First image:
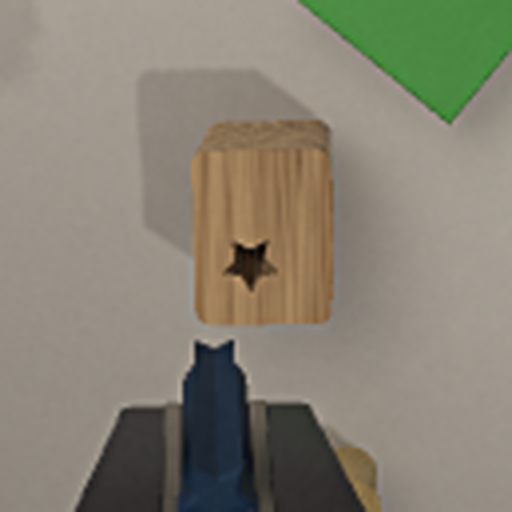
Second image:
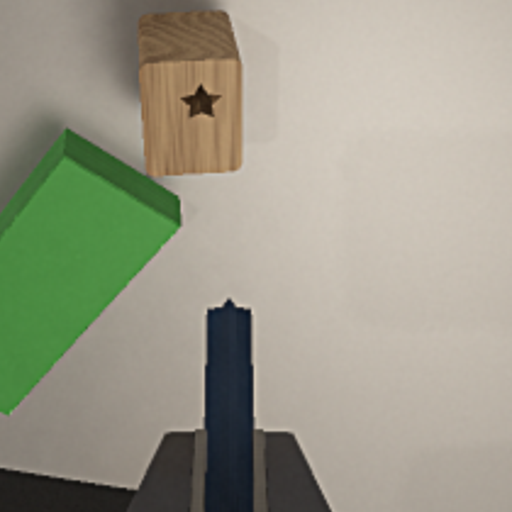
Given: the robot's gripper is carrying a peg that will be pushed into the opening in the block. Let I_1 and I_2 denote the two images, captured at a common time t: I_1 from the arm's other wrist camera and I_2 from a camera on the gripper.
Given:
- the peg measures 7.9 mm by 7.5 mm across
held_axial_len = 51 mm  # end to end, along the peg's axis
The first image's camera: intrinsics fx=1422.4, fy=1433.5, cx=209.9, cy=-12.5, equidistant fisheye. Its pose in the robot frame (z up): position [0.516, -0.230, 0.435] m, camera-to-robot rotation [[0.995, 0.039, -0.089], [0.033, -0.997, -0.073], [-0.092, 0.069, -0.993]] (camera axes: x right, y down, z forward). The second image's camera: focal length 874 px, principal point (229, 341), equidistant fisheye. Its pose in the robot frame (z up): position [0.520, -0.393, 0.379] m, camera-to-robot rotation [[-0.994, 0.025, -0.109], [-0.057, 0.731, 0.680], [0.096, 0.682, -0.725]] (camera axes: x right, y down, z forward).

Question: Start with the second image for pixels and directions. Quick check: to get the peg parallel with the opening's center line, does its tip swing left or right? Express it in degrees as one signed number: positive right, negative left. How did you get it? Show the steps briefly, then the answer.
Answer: Tip at (229, 312)
30 mm back along its center line: (229, 449)
If it were straight, that would be at (247, 440)
The difference has a component of 20.0 px left
At about 6.45 px/mm, that's 20.0 / 6.45 = 3.1 mm
Its back end leans asin(3.1 / 30) = 6° that way, so its tip points right
Answer: -6
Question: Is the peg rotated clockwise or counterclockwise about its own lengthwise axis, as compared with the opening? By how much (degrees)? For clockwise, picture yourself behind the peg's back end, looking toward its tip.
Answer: 0 deg
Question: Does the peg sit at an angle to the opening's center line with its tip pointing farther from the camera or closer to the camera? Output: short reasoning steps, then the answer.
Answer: Tip at (229, 312)
30 mm back along its center line: (229, 449)
If it were straight, that would be at (247, 440)
The difference has a component of 7.4 px farther from the camera
At about 4.11 px/mm, that's 7.4 / 4.11 = 1.8 mm
Its back end leans asin(1.8 / 30) = 3° that way, so its tip points closer to the camera
Answer: Closer
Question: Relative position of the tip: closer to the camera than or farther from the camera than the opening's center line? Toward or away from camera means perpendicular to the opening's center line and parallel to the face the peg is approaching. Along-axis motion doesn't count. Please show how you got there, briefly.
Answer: The second image: tip at (229, 312), opening at (201, 102)
The first image: tip at (214, 364), opening at (250, 264)
Let g be the gap along the axis, d the offset away from the second image's camera, and s the offset to the right in the second image
s ≈ -0.6 mm
In the second image it looks 37.3 mm out along the axis: 0.47 g + 0.88 d = 37.3
In the first image it looks 13.5 mm out along the axis: 0.27 g - 0.9 d + 0.34 s = 13.5
Solving: g = 69.1 mm, d = 5.5 mm
Answer: Farther
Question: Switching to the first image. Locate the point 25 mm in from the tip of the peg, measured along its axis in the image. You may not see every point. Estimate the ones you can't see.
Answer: (216, 421)
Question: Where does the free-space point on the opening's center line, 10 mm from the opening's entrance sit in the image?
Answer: (246, 279)
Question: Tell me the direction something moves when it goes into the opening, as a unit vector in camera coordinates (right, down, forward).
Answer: [0.09, -0.07, 0.99]
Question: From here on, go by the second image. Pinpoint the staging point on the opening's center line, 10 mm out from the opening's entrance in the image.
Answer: (204, 122)
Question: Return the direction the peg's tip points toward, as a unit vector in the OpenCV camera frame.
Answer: [0.00, -0.74, 0.68]
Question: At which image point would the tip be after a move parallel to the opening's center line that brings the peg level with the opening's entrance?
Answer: (201, 122)
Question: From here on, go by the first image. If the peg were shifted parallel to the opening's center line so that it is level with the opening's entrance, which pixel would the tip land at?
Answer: (250, 234)
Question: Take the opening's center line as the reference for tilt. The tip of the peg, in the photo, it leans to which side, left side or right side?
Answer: left
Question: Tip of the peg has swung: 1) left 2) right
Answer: 1
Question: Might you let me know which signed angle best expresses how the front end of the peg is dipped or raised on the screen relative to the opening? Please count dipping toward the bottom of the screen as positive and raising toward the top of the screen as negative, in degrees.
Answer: +4°
